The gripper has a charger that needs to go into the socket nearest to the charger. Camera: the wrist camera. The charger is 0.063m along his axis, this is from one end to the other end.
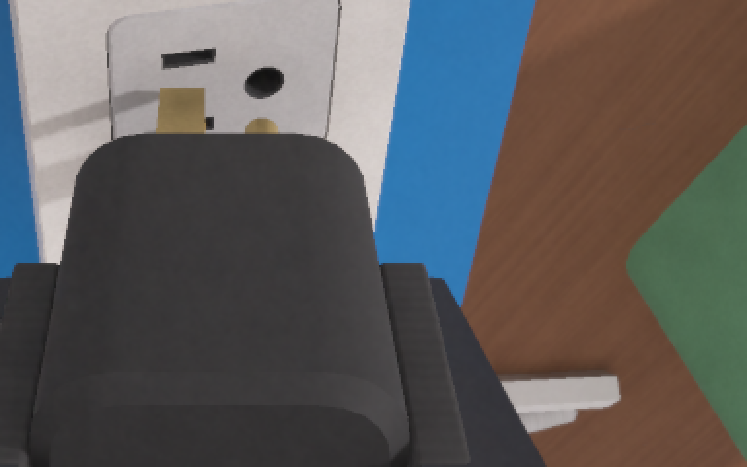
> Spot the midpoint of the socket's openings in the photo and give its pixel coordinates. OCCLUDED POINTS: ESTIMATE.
x=224, y=88

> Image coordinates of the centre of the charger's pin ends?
x=219, y=129

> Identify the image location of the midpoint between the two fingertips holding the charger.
x=219, y=301

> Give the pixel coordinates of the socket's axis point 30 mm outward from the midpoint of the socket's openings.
x=280, y=245

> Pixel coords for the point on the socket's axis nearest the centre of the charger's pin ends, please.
x=231, y=108

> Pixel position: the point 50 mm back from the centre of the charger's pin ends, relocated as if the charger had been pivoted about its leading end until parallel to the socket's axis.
x=322, y=434

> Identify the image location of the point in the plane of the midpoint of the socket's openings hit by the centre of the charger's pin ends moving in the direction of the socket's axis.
x=213, y=110

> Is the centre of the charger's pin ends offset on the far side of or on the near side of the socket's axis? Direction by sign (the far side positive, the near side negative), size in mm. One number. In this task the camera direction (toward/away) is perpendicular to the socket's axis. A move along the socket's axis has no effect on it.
3.3

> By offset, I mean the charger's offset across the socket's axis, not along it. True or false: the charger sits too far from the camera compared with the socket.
True

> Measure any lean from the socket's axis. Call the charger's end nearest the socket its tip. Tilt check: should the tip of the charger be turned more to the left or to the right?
left

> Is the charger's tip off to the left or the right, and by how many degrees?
The right, 10°

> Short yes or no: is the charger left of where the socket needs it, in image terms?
Yes

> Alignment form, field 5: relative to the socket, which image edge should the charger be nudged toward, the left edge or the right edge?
Right edge

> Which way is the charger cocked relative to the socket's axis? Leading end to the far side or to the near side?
Far side

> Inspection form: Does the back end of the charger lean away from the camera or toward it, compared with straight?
The back end leans 14° toward the camera.
